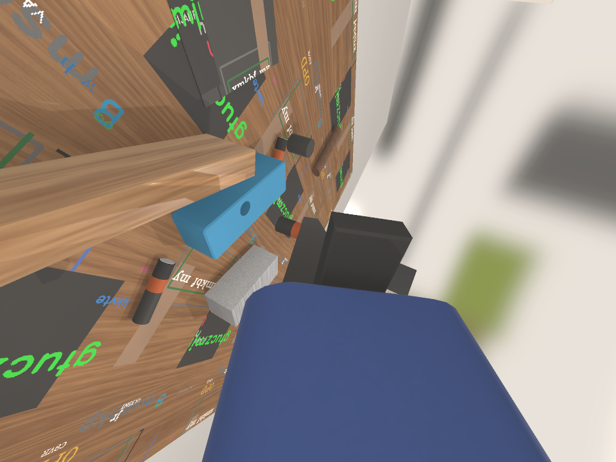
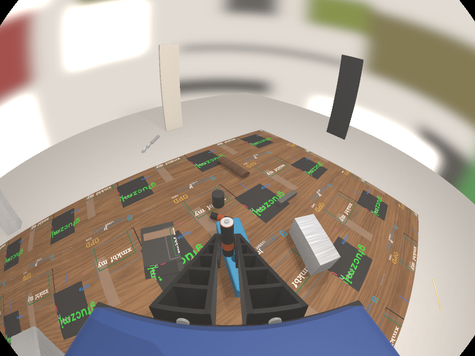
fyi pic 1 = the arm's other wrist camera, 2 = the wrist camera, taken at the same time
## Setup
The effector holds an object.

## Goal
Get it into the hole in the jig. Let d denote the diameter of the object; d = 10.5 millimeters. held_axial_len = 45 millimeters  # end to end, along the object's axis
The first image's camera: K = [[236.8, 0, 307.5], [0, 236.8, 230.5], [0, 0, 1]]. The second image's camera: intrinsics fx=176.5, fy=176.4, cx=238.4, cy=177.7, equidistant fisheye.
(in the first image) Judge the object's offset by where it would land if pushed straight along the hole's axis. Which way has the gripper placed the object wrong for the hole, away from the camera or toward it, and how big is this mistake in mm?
Toward the camera, 16.3 mm.
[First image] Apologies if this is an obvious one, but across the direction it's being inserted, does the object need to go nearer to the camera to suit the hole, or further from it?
further
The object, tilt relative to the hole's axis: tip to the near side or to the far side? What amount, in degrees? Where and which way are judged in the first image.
Near side, 0.9°
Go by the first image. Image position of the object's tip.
[278, 223]
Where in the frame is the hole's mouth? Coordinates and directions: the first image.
[245, 208]
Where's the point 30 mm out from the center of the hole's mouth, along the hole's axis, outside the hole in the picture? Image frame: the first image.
[278, 222]
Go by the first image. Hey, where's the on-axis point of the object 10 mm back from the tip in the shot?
[292, 228]
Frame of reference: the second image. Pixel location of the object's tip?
[228, 252]
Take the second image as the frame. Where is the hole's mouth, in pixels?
[236, 257]
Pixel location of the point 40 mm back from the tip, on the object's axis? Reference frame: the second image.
[227, 225]
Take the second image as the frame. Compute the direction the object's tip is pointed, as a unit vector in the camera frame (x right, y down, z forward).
[-0.02, 0.82, 0.57]
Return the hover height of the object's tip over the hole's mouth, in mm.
37.3 mm
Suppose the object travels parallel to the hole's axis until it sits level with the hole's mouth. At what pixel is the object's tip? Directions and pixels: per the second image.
[228, 268]
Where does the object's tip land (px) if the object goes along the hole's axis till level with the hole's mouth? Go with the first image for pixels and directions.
[233, 204]
